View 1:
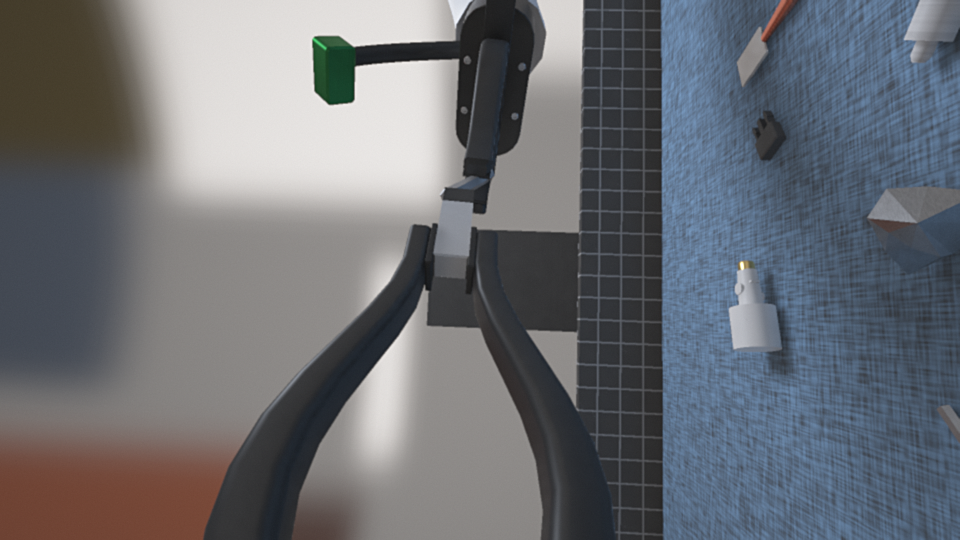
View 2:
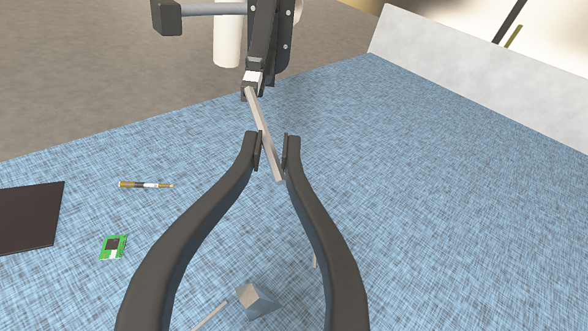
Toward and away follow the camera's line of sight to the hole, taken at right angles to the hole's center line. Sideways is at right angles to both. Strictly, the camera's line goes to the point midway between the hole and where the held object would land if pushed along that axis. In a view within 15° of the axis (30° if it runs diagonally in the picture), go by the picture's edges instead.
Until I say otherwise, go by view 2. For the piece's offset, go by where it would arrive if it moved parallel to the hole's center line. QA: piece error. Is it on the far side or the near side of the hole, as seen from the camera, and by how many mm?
Near side, 4.6 mm

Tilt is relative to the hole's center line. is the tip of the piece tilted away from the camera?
no

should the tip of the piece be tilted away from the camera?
yes

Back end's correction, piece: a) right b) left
b
